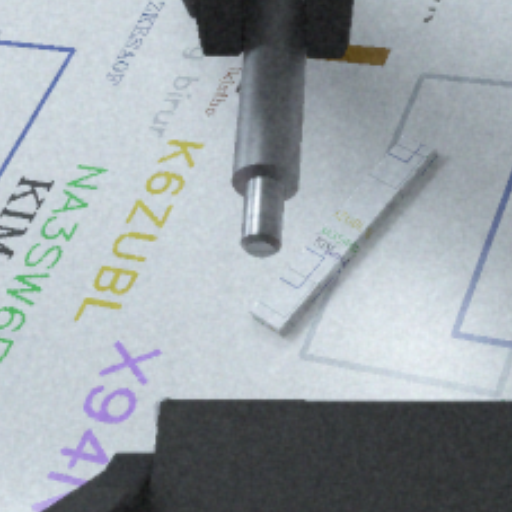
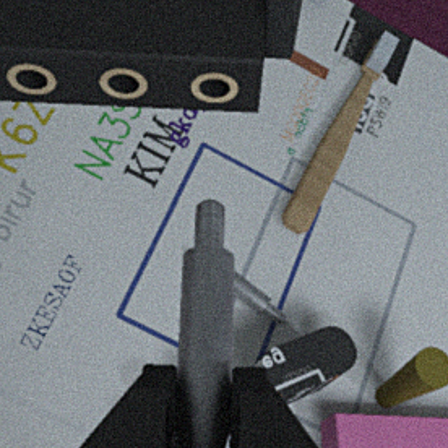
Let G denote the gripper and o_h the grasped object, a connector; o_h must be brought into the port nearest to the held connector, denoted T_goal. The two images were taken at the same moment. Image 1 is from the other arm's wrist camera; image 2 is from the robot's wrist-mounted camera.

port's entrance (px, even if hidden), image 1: (247, 428)
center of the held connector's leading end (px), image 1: (260, 250)
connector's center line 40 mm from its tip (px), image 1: (277, 28)
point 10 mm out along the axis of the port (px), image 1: (252, 357)
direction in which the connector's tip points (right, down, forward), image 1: [0.02, 0.86, -0.51]
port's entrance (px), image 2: (214, 88)
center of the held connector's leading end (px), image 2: (210, 204)
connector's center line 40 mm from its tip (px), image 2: (203, 413)
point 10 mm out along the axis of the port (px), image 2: (213, 130)
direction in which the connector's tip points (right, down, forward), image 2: [0.01, -0.90, 0.43]
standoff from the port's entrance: 26.5 mm
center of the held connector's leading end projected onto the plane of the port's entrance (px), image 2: (214, 88)
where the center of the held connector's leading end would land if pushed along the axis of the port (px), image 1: (247, 428)
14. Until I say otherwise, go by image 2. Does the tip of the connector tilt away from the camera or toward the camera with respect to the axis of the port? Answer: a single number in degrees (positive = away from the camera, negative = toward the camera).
0
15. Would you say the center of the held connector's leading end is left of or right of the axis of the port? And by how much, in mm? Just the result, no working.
0.0 mm
